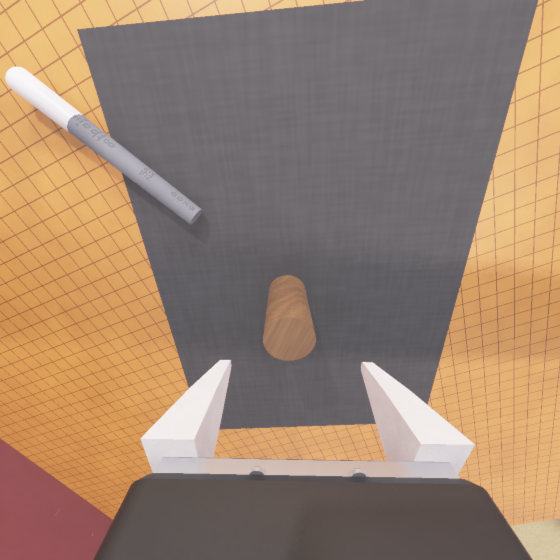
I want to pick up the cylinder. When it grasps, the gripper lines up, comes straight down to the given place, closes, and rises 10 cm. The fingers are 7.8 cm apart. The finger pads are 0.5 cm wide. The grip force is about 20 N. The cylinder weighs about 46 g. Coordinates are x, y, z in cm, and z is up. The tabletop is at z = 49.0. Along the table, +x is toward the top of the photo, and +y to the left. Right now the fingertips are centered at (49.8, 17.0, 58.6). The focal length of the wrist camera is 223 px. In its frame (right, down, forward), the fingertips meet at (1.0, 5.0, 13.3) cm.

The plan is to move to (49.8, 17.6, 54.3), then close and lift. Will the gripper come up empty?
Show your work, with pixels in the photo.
Open fingertips: (235, 322) and (335, 323)
Their height above the table: 5.3 cm
Way in: clear.
The fingers overlap it by 2.2 cm from their tips.
Width at the pads: 3.6 cm
Once gripped, the pads press on it head-on.
Weight: about 46 g
Center of mass: (288, 311), 0.1 cm horizontally from the middle of where it's gripped
The pads can hold that.
Answer: No.
